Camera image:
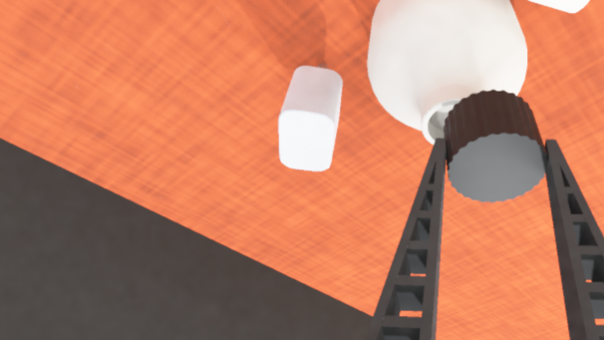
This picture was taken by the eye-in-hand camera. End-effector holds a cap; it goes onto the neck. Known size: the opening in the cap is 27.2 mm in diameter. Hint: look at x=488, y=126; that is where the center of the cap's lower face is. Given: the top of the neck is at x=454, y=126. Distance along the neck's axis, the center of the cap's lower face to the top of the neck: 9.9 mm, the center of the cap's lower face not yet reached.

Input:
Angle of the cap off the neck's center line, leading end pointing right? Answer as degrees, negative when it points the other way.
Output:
0
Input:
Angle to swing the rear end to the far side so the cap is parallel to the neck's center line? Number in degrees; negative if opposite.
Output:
0
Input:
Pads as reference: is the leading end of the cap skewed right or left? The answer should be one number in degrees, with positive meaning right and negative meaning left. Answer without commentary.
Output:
-6
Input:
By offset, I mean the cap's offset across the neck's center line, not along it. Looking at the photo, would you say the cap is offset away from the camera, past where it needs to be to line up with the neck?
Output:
No
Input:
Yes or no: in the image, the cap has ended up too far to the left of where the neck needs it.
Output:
No
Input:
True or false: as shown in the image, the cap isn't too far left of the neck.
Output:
True
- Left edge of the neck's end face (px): x=423, y=131
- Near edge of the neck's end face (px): x=449, y=101
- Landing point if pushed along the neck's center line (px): x=484, y=109
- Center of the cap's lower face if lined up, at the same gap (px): x=456, y=143
